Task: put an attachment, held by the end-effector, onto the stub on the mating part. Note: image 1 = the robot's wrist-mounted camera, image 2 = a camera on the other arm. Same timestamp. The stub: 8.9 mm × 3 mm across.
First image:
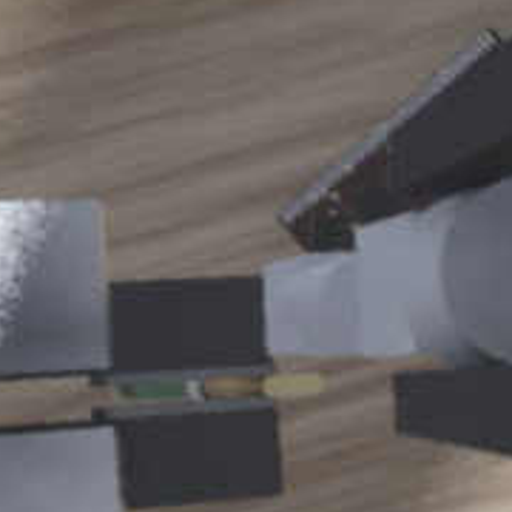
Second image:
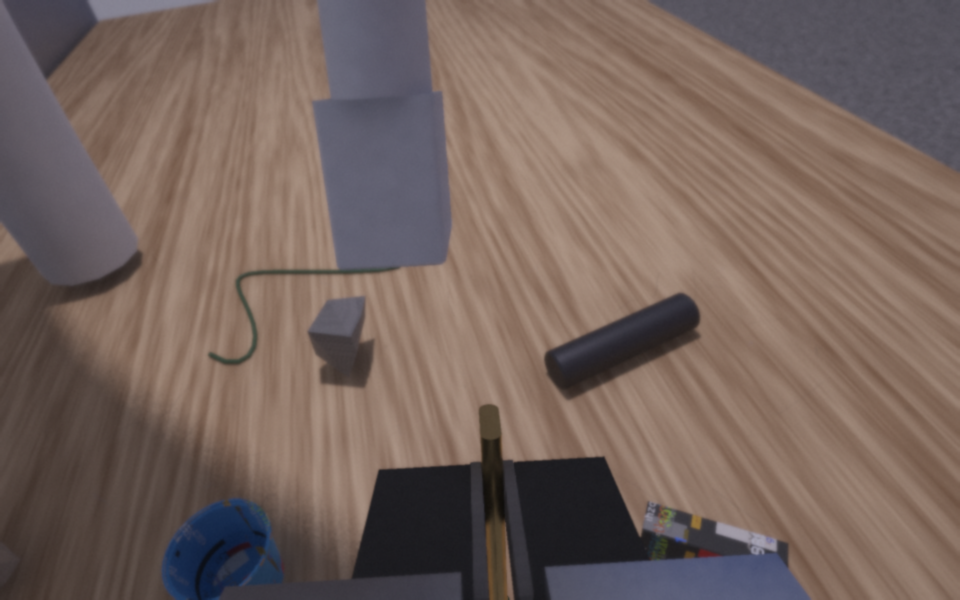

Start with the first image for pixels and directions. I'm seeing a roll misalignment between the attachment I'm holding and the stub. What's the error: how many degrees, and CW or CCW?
2° CW
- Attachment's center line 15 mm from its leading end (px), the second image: (387,114)
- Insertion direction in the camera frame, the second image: [0.04, 0.93, 0.36]
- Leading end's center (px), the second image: (401,245)
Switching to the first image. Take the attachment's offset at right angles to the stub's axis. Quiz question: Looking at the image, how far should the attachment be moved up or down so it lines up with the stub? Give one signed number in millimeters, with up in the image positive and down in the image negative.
-10 mm
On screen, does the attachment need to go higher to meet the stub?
No
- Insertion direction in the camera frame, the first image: [-0.35, -0.03, 0.94]
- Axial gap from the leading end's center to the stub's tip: 26 mm
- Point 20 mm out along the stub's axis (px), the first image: (335,384)
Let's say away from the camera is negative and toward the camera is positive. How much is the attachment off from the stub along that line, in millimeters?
+2 mm
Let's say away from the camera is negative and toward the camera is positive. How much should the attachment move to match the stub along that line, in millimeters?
-2 mm
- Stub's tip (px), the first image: (293,384)
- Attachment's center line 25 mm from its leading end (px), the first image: (395,297)
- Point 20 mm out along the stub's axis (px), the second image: (483,286)
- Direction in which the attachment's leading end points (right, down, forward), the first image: [-0.35, -0.02, 0.94]
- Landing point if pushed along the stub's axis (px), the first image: (276,316)
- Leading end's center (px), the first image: (331,308)
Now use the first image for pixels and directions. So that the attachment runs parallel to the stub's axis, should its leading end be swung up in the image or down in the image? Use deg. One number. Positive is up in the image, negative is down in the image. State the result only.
+1
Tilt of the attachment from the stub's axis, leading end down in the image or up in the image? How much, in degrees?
Down, 1 degree
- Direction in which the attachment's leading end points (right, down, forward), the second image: [0.05, 0.93, 0.36]
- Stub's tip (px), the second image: (489,420)
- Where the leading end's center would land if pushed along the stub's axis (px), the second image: (419,432)
